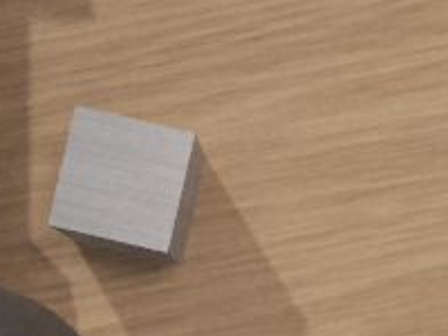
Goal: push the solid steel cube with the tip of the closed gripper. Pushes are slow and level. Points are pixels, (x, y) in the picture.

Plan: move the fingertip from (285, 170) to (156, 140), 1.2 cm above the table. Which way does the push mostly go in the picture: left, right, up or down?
left

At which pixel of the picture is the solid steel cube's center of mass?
(131, 189)

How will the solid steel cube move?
It slides, and turns counterclockwise by about 50° (seen from above).
